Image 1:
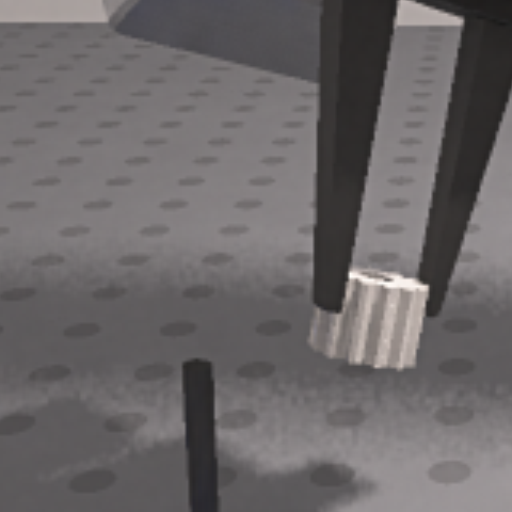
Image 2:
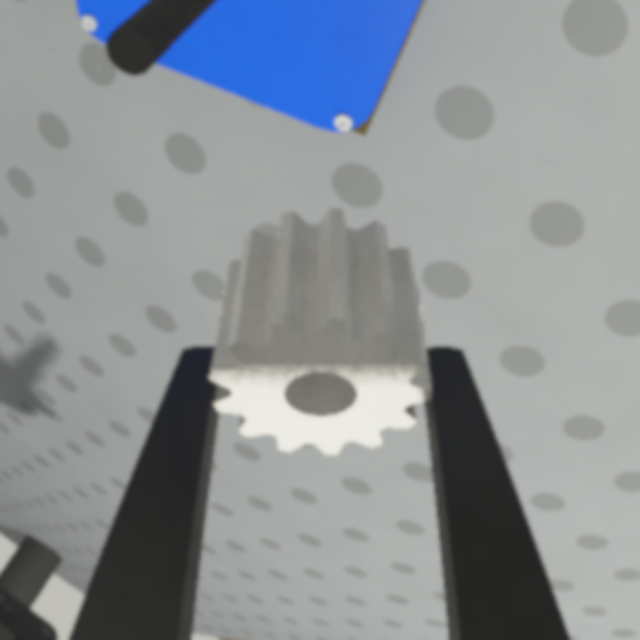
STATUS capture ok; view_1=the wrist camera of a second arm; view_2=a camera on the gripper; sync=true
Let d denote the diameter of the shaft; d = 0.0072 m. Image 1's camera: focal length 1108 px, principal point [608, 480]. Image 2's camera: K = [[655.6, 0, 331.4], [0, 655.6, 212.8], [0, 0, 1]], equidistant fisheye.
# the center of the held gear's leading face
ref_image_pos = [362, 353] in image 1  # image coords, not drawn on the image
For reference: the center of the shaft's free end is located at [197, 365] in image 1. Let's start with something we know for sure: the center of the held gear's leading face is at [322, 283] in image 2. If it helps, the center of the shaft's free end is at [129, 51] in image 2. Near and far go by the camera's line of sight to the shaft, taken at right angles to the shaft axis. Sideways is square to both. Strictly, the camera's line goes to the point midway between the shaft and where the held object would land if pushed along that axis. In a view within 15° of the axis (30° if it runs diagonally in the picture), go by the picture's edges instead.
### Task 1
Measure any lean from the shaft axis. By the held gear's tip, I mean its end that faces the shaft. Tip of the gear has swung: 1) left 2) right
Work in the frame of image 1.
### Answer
1
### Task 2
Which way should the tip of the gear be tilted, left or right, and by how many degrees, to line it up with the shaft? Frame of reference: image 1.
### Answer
Right, 8.9 degrees
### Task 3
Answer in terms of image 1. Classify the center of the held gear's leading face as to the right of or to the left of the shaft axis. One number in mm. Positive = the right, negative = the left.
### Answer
+38.8
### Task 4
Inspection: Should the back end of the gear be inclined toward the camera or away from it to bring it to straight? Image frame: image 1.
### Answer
The back end should be inclined 10.5° toward the camera.
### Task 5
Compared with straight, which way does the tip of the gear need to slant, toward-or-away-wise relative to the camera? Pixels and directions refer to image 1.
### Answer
Away from the camera
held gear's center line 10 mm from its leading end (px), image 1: [369, 313]
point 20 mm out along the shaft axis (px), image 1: [193, 287]
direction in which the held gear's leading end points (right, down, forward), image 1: [-0.23, 0.93, 0.28]
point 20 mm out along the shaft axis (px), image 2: [46, 134]
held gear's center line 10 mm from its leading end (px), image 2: [321, 337]
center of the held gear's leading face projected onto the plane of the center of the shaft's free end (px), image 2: [335, 245]
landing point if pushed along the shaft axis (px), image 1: [361, 382]
